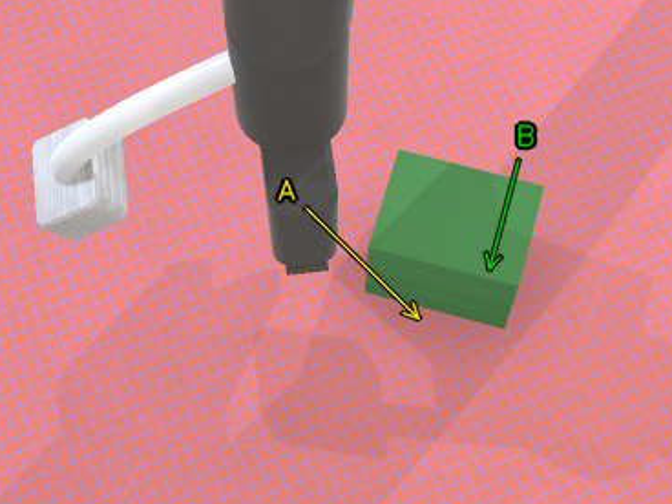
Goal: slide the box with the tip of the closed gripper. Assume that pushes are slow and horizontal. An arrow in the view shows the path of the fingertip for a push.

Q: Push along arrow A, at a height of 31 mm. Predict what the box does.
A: It slides, and turns counterclockwise by about 45° (seen from above).
